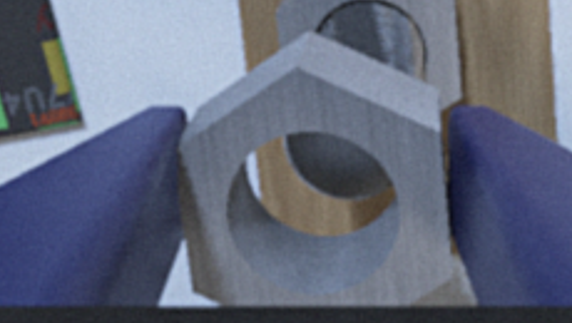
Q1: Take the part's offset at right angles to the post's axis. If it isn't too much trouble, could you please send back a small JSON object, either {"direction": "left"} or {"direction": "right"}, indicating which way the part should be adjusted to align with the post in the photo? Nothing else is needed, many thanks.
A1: {"direction": "right"}

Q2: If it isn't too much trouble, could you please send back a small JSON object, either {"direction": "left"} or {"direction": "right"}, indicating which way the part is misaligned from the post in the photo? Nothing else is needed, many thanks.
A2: {"direction": "left"}

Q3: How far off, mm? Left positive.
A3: 1.8 mm

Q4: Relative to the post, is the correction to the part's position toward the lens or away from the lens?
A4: Away from the lens

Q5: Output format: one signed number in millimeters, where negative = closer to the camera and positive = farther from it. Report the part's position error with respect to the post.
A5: -0.9

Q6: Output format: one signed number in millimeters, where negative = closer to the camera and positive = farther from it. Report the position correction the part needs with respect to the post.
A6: 0.9
